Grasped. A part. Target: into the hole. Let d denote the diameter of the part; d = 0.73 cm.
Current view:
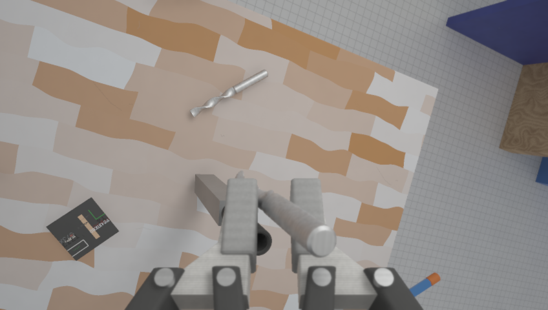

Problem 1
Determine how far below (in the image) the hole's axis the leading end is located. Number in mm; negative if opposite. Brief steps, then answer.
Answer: Leading end at (238, 178), hole at (259, 242)
Gap along the axis ≈ 20.2 mm
Pushed straight in, it lands at (227, 170)
Its miss has a component of 74.7 px up in the image
Scale that way ≈ 2.09 px/mm
Offset = 74.7 / 2.09 = 35.7 mm
Final answer: -35.7
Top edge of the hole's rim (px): (259, 233)
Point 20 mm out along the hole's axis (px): (273, 258)
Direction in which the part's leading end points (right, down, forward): [-0.33, -0.13, 0.93]
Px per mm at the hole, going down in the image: 2.0
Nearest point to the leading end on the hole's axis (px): (273, 258)
